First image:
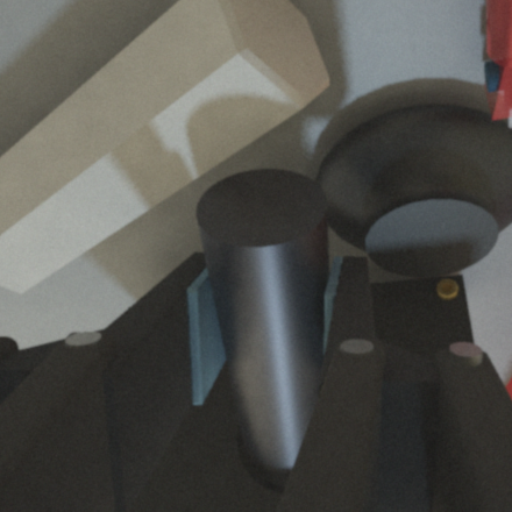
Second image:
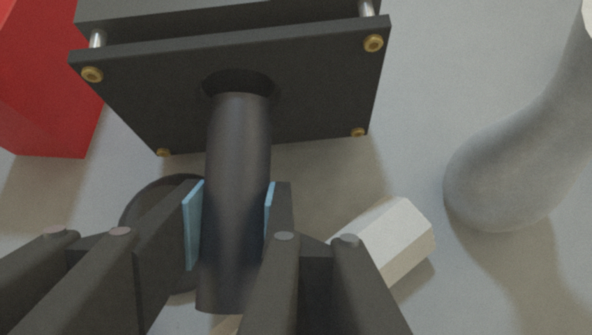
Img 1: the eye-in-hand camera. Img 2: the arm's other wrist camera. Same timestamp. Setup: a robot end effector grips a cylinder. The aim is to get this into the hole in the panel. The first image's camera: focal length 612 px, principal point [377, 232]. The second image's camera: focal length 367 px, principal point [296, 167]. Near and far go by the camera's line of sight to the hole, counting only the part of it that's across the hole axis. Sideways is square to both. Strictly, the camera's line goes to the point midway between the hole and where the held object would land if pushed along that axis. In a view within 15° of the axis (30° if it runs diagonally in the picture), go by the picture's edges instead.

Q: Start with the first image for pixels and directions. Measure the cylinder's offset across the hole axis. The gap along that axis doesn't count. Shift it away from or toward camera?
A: Away

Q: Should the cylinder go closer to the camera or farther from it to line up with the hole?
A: Farther

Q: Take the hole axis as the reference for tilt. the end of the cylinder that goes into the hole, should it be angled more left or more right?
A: right

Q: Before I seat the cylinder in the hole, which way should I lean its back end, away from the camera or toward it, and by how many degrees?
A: Toward the camera, by 8 degrees.

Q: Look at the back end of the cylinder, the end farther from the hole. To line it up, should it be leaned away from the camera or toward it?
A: Toward it

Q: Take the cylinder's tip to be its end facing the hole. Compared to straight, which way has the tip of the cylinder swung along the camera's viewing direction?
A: Toward the camera

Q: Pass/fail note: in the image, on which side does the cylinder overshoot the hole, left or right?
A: Left

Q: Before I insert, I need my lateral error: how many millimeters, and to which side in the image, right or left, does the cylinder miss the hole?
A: 2.0 mm, left

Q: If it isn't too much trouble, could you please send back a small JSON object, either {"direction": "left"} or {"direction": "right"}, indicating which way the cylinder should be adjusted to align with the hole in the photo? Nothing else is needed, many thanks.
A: {"direction": "right"}
